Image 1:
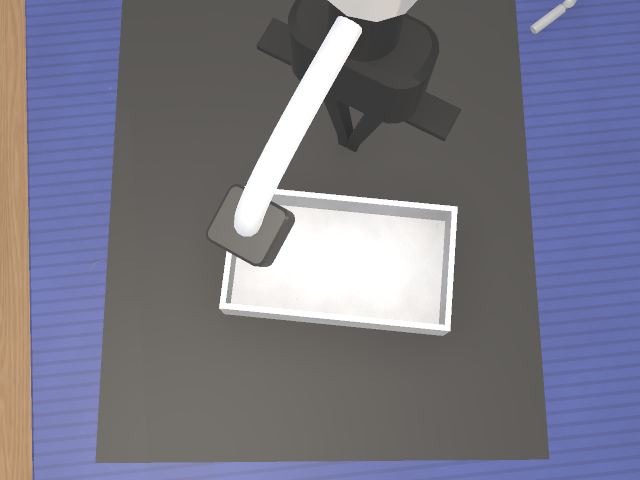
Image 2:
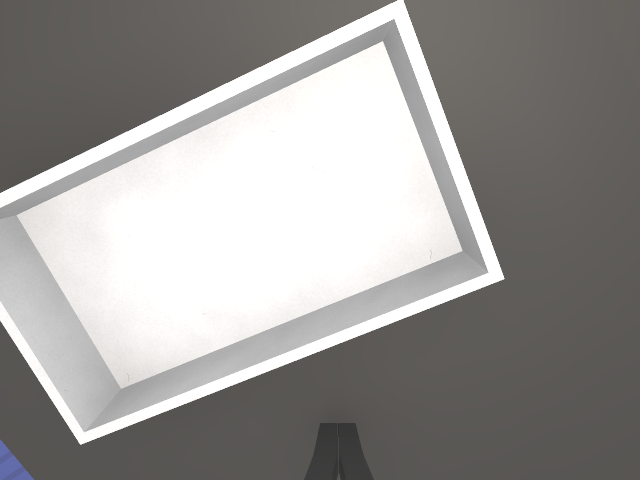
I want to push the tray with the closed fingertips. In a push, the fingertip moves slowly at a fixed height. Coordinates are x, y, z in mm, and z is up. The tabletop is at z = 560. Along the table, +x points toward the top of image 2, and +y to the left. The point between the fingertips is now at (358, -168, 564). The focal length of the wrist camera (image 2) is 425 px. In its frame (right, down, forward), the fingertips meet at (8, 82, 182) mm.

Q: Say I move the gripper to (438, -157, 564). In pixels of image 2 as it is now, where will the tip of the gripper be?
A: (311, 253)

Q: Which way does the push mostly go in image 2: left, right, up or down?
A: up

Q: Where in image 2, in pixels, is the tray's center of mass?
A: (234, 236)

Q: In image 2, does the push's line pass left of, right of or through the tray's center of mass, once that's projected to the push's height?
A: Right of it

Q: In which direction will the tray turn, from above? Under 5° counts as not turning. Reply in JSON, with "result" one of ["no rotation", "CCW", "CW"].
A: {"result": "CCW"}

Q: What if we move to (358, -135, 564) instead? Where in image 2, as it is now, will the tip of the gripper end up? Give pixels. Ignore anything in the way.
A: (262, 431)

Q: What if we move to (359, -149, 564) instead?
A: (295, 431)

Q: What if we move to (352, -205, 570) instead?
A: (428, 457)
